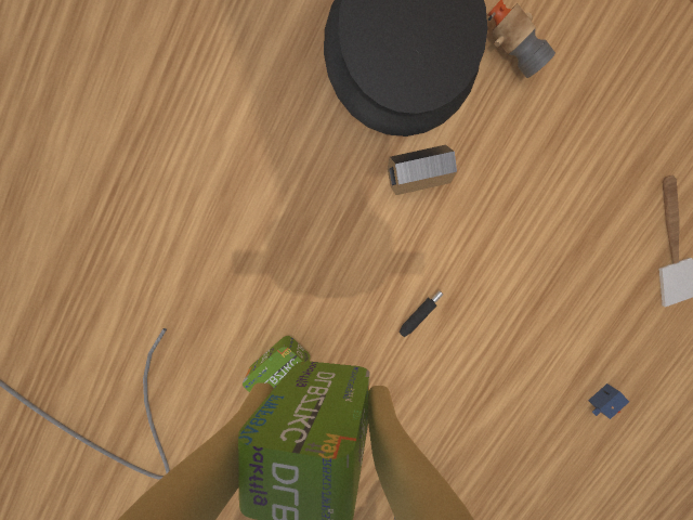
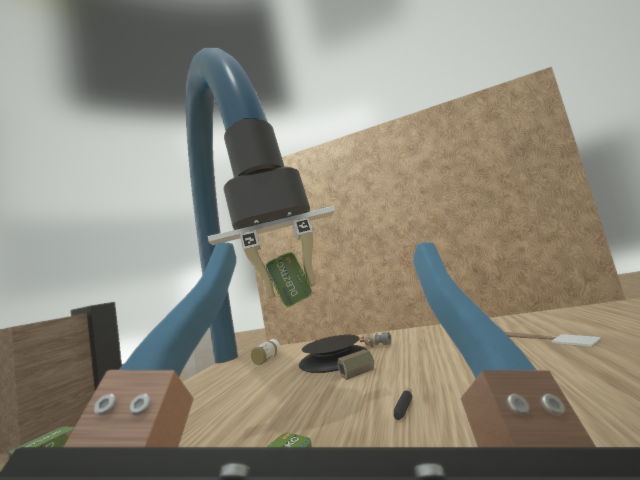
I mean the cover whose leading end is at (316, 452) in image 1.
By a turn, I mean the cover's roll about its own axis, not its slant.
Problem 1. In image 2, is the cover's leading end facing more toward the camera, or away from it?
Toward
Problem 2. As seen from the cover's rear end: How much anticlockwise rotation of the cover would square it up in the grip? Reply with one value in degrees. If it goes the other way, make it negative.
+11
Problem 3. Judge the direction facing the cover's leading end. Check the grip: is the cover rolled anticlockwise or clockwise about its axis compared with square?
Anticlockwise
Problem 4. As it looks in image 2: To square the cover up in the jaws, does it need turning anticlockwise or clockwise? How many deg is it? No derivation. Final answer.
11° clockwise
